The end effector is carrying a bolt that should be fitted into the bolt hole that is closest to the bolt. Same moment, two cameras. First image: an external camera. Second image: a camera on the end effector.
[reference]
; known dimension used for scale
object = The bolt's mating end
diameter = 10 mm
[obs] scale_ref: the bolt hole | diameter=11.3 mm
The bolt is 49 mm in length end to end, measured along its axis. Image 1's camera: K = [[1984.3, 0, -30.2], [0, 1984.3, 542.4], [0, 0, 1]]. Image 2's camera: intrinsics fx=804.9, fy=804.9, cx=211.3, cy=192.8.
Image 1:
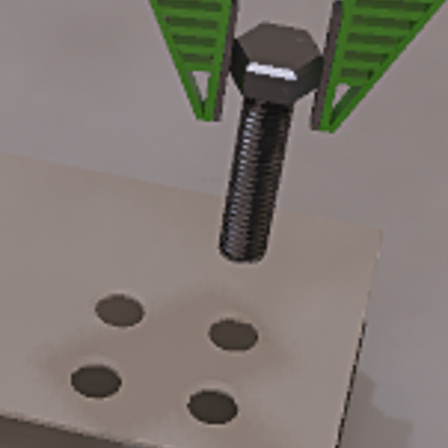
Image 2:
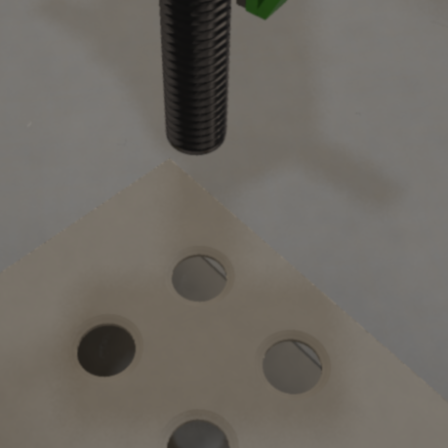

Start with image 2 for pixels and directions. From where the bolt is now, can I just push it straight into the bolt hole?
Yes. It's lined up and straight, so push it straight in.
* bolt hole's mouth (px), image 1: (213, 403)
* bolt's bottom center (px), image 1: (241, 249)
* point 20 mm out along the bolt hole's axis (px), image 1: (225, 336)
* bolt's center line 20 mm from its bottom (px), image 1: (256, 171)
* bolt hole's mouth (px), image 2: (199, 275)
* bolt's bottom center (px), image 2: (196, 133)
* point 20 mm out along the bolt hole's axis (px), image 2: (199, 218)
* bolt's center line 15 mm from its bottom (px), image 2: (195, 64)
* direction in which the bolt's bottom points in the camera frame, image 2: [-0.01, 0.61, 0.80]
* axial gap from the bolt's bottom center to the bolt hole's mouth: 44 mm
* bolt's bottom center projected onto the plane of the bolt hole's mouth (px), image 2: (197, 276)
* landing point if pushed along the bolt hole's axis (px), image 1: (214, 402)
